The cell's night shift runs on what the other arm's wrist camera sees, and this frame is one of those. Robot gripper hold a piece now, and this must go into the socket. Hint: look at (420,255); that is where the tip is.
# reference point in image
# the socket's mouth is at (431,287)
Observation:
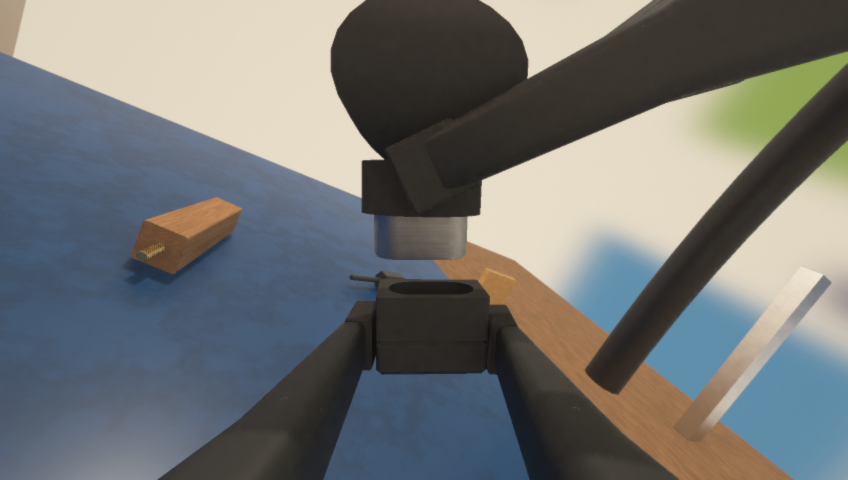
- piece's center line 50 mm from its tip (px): (424,66)
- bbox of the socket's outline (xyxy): [388, 281, 473, 294]
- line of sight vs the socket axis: 74.1°
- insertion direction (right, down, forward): [-0.02, 0.99, 0.15]
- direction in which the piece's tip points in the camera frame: [-0.02, 0.99, 0.15]
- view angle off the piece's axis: 78.8°
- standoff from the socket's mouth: 12 mm
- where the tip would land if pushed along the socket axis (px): (419,296)
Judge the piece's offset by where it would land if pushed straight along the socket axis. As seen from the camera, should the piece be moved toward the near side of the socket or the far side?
far
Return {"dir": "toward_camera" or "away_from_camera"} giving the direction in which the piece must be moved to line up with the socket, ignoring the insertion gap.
{"dir": "away_from_camera"}
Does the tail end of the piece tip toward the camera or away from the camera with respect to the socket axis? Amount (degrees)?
toward, 0.2°
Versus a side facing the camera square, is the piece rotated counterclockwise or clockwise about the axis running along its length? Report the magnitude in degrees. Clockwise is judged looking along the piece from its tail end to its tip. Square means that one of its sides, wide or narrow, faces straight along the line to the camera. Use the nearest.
counterclockwise, 5.0°
